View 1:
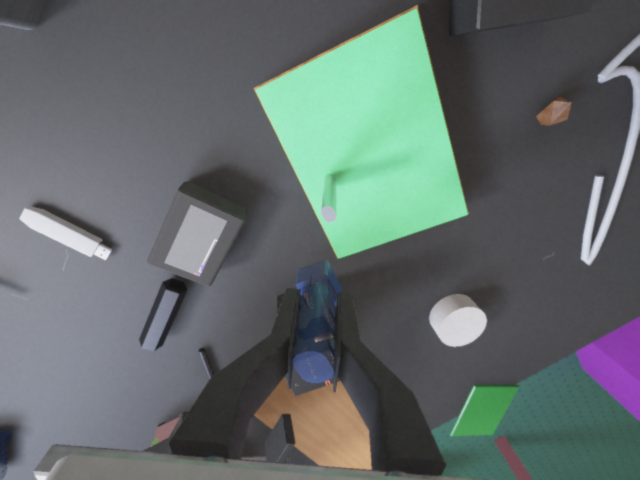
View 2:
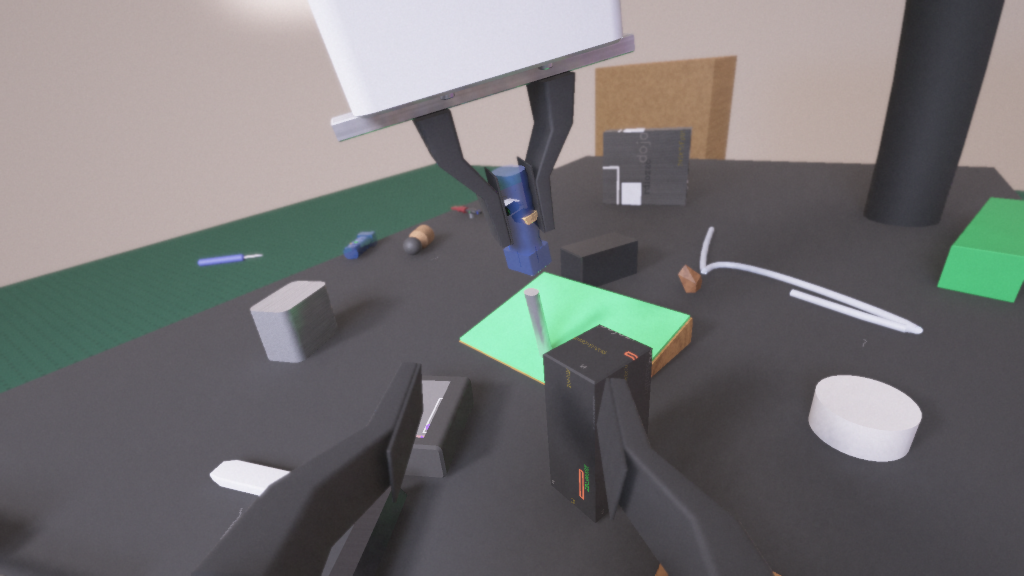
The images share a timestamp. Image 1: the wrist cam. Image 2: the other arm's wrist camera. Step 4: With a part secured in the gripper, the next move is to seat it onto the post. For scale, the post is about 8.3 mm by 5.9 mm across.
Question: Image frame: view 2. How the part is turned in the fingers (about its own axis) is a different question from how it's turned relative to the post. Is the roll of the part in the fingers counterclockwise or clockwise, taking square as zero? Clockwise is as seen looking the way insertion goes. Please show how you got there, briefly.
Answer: Across its leading end, its midline runs from (520, 272) to (539, 257)
Square in the fingers, that would run from (516, 270) to (543, 260)
So it's rolled about 27° counterclockwise
Answer: Counterclockwise
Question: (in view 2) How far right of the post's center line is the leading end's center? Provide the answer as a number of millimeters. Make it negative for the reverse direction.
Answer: 2.3
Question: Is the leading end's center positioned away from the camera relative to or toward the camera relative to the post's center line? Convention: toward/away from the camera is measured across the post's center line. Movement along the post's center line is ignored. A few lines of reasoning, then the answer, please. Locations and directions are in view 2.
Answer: View 2: leading end at (530, 265), post at (531, 291)
View 1: leading end at (320, 278), post at (328, 214)
Let g be the gap along the axis, d the offset away from view 2's camera, and s the offset to the right in view 2
s ≈ 2.3 mm
In view 2 it looks 11.4 mm out along the axis: 0.84 g + 0.55 d = 11.4
In view 1 it looks 26.2 mm out along the axis: 0.44 g - 0.87 d + 0.23 s = 26.2
Solving: g = 24.7 mm, d = -17.0 mm
Answer: Toward
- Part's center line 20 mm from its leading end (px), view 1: (317, 313)
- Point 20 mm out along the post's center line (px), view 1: (327, 236)
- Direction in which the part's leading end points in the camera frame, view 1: [0.04, -0.51, 0.86]
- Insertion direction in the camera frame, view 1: [0.04, -0.51, 0.86]
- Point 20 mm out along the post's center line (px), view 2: (522, 257)
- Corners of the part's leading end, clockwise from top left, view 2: (507, 268), (527, 254), (552, 261), (533, 276)
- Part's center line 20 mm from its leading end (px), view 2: (520, 224)
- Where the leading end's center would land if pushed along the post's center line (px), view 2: (540, 310)
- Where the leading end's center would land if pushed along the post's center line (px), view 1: (322, 246)
